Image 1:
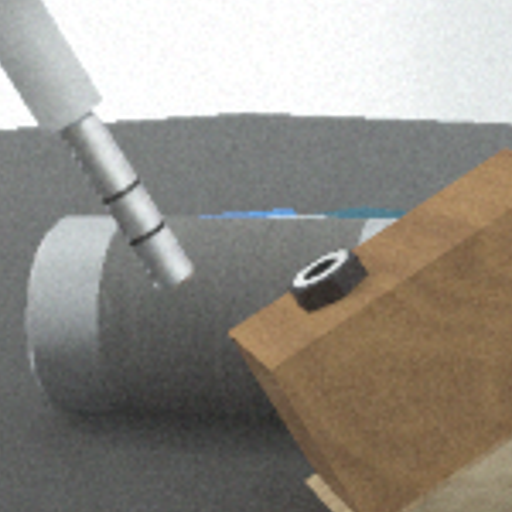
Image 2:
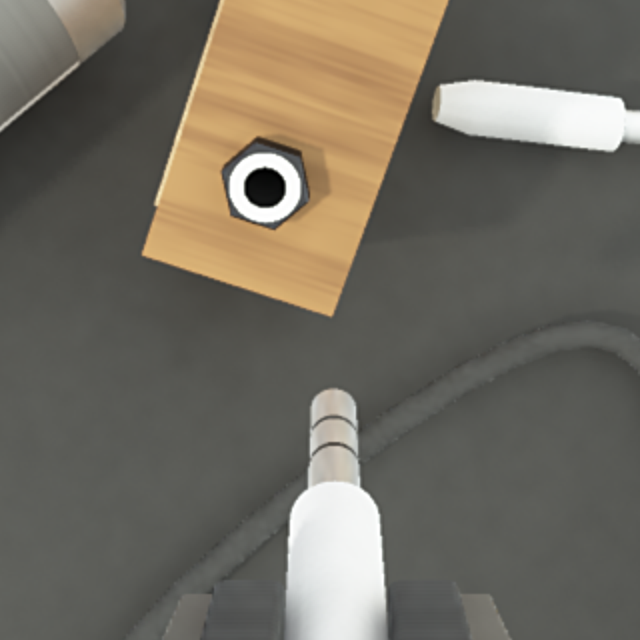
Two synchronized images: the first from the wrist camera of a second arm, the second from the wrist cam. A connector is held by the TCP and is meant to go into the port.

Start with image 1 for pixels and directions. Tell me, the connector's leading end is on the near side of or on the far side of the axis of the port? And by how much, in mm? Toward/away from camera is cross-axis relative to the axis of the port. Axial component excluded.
21 mm to the near side
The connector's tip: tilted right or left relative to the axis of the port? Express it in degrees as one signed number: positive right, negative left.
0
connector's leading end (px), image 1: (179, 283)
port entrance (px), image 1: (320, 268)
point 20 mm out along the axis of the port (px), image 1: (260, 169)
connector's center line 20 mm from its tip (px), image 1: (109, 173)
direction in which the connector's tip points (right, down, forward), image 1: [0.50, 0.83, 0.26]
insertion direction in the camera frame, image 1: [0.50, 0.83, 0.25]
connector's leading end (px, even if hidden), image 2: (333, 406)
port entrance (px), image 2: (265, 187)
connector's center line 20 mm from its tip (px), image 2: (334, 478)
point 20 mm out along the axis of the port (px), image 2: (256, 228)
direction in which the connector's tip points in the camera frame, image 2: [-0.01, -0.23, 0.97]
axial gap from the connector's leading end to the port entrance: 16 mm
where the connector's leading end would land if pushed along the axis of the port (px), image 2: (333, 360)
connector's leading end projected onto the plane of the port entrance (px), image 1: (232, 367)
